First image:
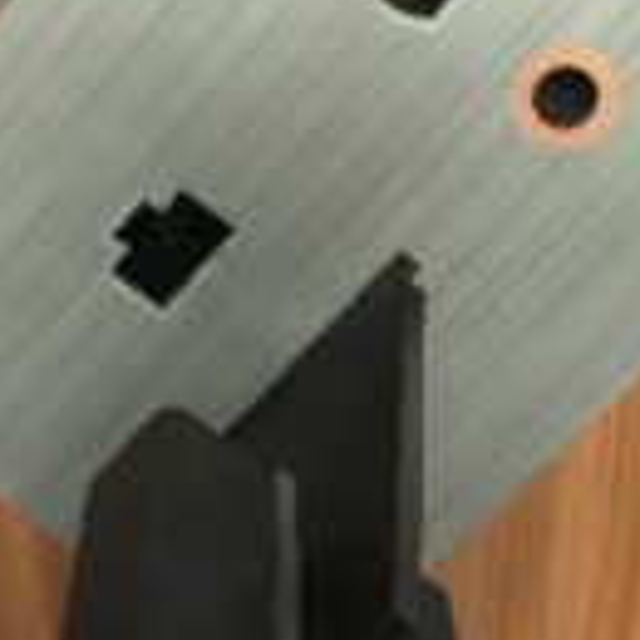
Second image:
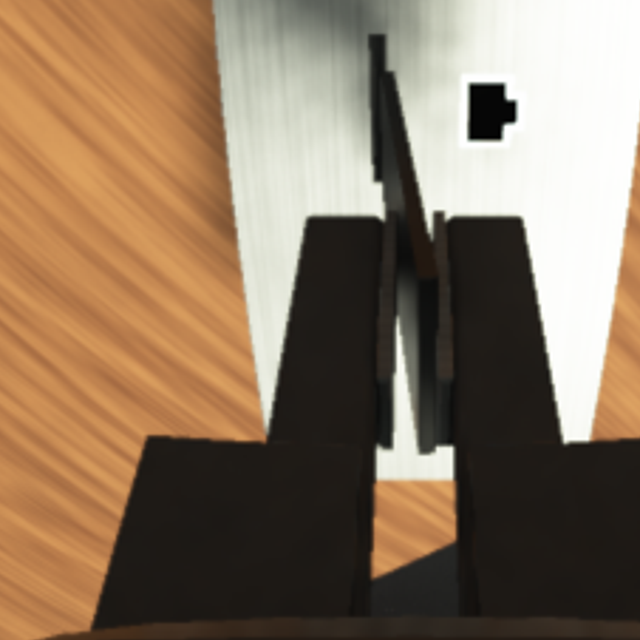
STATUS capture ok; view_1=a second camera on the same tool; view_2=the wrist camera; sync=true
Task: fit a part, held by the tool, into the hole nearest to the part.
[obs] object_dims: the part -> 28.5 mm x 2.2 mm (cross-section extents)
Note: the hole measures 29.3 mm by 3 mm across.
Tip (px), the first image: (316, 383)
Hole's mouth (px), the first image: (316, 356)
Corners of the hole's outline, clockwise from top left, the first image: (401, 249), (423, 266), (237, 456), (215, 441)
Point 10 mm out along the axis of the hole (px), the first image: (319, 406)
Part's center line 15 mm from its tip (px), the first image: (304, 459)
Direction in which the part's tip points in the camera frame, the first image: [0.09, -0.35, 0.93]
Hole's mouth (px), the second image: (378, 111)
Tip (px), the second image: (388, 149)
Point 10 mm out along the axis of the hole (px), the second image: (376, 139)
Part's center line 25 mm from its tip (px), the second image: (403, 234)
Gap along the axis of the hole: 10.1 mm
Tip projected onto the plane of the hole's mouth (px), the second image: (390, 121)
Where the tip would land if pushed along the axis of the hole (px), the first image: (313, 333)
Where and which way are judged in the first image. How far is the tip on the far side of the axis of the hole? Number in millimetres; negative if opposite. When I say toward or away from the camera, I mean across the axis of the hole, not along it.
-2.7
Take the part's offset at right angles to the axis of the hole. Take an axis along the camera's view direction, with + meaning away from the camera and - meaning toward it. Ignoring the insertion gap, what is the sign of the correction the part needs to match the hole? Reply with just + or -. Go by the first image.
+
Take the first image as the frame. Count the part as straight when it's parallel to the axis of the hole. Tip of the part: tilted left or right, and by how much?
Right by 5°
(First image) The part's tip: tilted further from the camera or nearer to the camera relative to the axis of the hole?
Further
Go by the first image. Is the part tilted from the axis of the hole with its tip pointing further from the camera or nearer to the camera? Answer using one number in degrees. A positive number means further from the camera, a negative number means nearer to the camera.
4
